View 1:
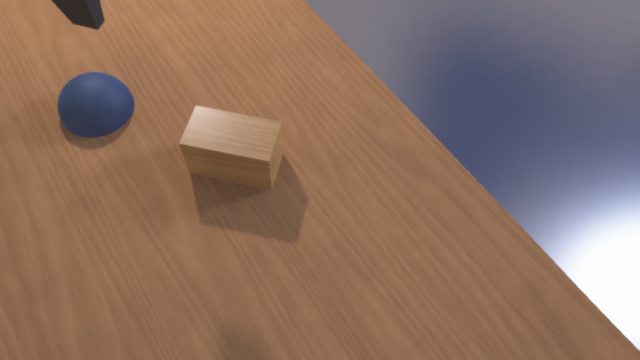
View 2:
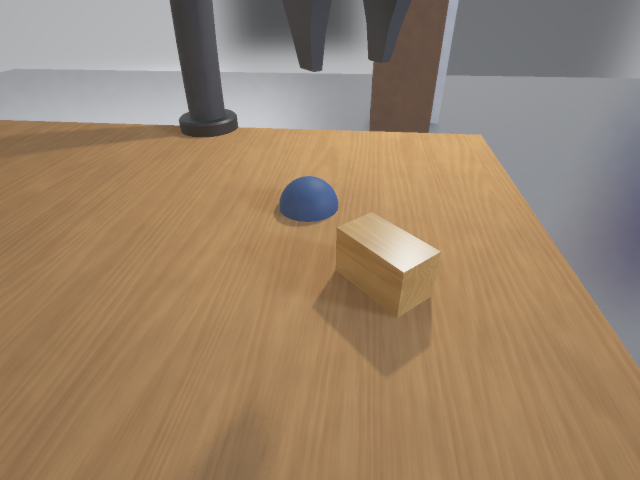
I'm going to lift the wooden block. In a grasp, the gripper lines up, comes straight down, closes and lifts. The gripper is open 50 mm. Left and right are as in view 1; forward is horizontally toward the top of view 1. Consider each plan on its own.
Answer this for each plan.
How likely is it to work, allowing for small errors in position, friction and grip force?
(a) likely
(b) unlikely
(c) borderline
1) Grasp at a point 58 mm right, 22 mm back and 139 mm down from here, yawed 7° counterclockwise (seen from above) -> a
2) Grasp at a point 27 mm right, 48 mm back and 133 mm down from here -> b
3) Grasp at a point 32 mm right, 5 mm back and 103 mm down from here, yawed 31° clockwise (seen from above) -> b
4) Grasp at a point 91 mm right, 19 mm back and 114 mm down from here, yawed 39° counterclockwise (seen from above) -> b
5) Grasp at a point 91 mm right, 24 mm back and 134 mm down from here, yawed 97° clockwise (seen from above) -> b
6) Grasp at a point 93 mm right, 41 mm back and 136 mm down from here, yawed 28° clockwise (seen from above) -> b
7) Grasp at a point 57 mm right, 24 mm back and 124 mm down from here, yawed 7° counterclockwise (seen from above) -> a
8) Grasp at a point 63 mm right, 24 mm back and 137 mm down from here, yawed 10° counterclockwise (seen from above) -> a
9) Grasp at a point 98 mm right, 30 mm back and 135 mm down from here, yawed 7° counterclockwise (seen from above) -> a
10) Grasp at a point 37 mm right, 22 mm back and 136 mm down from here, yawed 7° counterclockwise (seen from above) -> a
